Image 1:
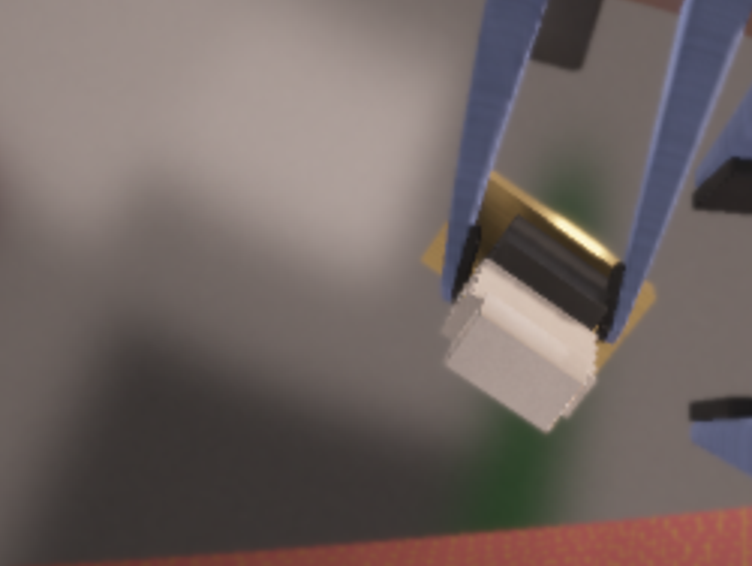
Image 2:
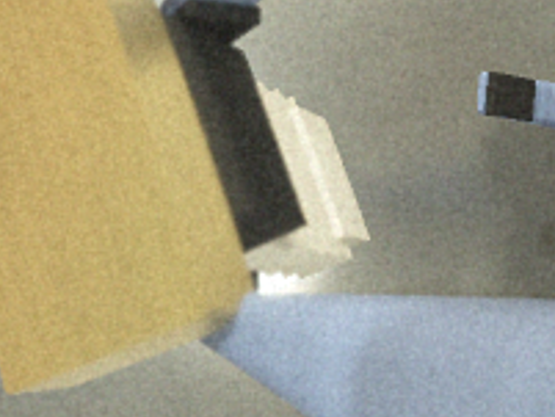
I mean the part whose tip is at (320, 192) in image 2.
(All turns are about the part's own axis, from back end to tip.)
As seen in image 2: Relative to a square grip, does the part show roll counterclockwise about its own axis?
Yes
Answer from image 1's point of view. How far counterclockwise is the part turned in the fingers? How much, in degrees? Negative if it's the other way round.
-21
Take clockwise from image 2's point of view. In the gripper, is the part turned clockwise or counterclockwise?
Counterclockwise
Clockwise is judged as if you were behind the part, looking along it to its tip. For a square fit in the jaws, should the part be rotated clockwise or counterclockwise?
Clockwise
